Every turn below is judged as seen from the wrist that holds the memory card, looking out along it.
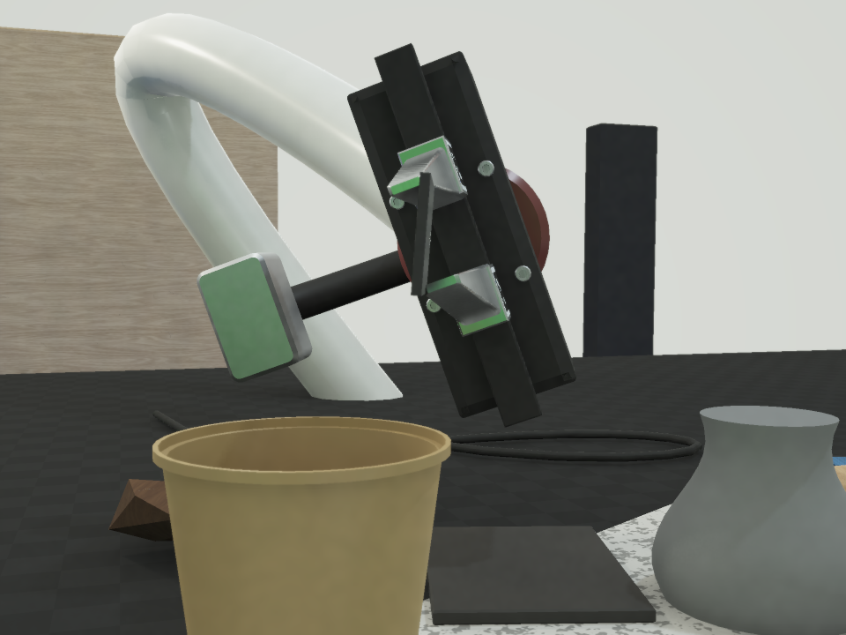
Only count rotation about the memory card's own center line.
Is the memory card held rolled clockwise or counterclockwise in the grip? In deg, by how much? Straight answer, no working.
Counterclockwise, 24°

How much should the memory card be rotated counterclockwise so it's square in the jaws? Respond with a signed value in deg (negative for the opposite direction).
-24
